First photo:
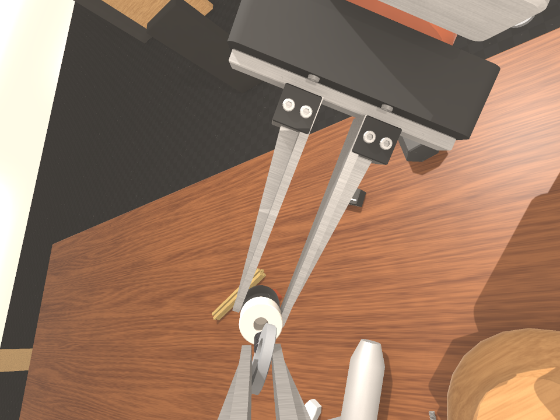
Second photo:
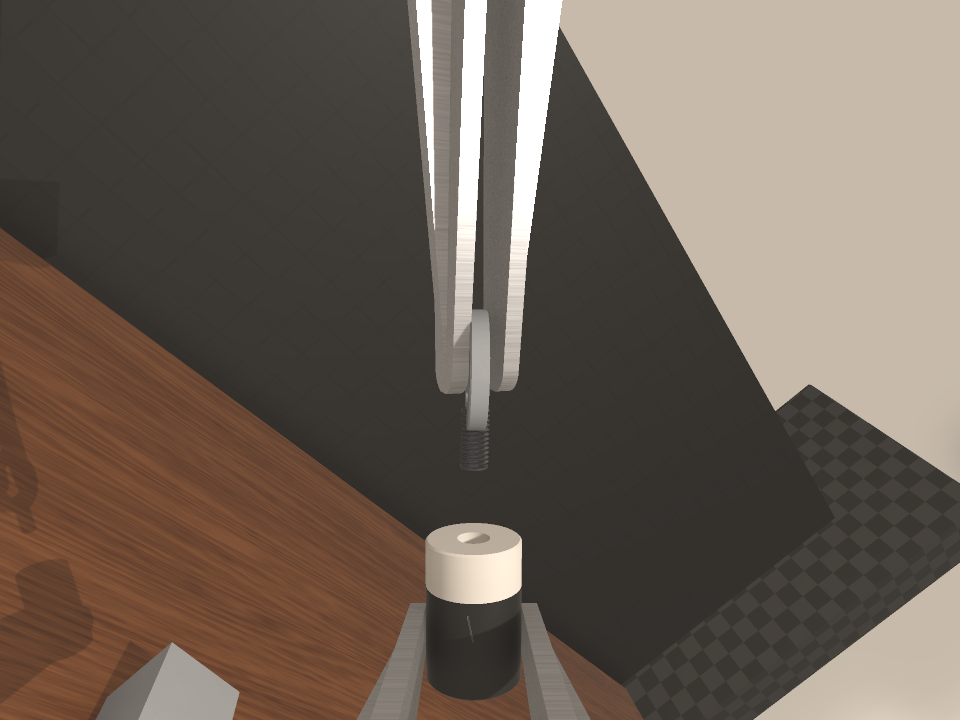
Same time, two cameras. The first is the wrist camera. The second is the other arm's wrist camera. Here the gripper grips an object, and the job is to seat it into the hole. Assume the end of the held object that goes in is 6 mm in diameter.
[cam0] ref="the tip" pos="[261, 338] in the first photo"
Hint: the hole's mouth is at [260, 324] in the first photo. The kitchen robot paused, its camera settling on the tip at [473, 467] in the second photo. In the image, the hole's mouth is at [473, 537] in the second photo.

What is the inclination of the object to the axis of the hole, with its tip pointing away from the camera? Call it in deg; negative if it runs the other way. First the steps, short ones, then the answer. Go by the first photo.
If it were straight, the object would be seen about 24° from end-on
It's seen about 20° from end-on
Its tail end leans 24 - 20 = 4° towards the camera, so its tip points away from the camera
Final answer: 4
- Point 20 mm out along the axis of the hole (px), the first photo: [261, 344]
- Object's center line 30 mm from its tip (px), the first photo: [262, 370]
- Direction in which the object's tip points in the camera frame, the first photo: [-0.05, -0.02, 1.00]
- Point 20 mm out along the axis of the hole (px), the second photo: [473, 441]
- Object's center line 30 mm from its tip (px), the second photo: [477, 320]
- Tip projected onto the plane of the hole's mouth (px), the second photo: [473, 538]
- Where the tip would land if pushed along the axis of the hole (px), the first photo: [260, 324]
